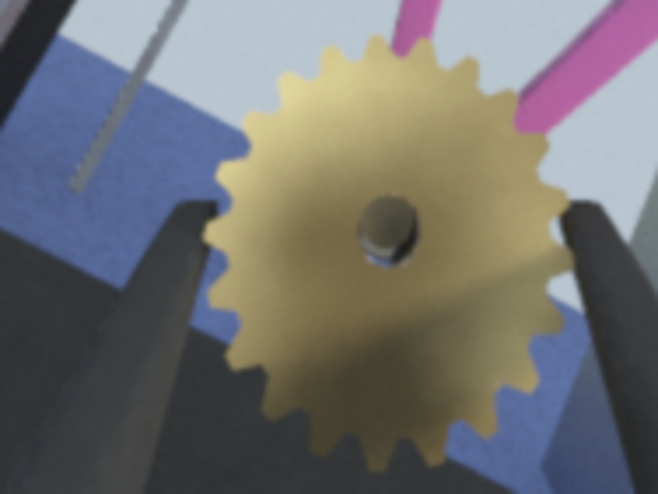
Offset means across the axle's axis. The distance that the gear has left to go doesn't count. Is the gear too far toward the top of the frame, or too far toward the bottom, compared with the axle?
Too far toward the bottom

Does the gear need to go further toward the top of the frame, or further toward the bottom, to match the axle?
Further toward the top

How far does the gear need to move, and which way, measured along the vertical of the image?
2 mm toward the top
